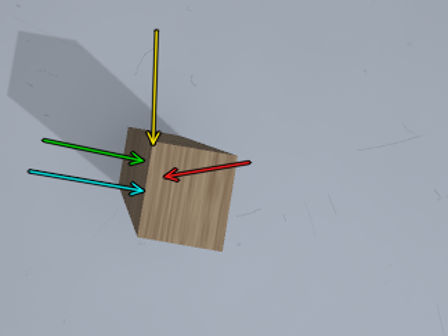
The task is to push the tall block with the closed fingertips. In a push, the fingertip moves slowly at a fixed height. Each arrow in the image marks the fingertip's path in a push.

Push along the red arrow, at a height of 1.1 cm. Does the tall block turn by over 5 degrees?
Yes.
